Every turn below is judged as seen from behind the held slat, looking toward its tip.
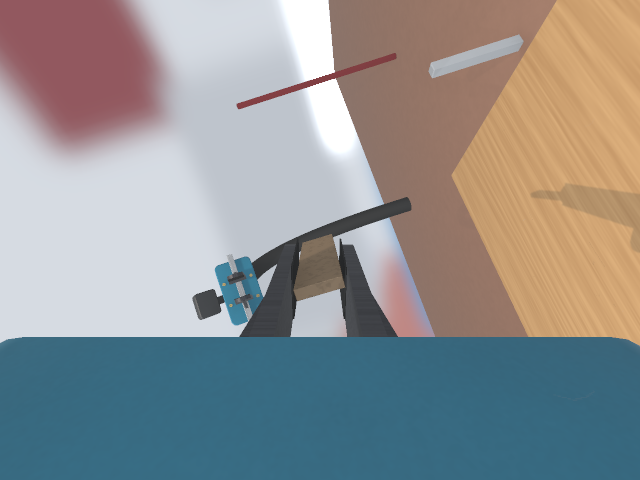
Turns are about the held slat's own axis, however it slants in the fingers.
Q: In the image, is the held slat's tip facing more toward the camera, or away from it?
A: Away
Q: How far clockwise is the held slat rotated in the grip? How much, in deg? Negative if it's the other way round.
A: -17
